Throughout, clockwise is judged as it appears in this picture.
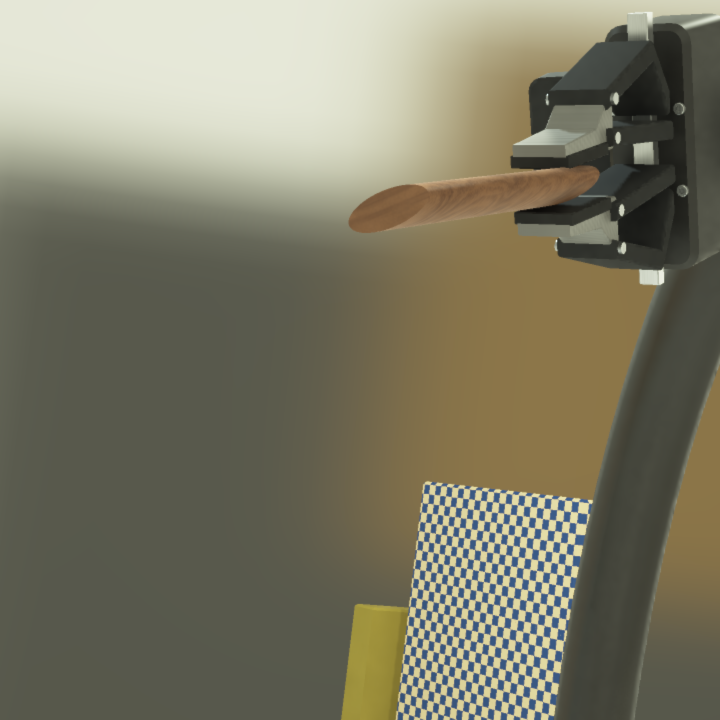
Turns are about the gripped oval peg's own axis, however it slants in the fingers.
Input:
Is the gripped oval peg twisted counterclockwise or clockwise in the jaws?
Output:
counterclockwise
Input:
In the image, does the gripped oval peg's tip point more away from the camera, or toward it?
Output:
toward
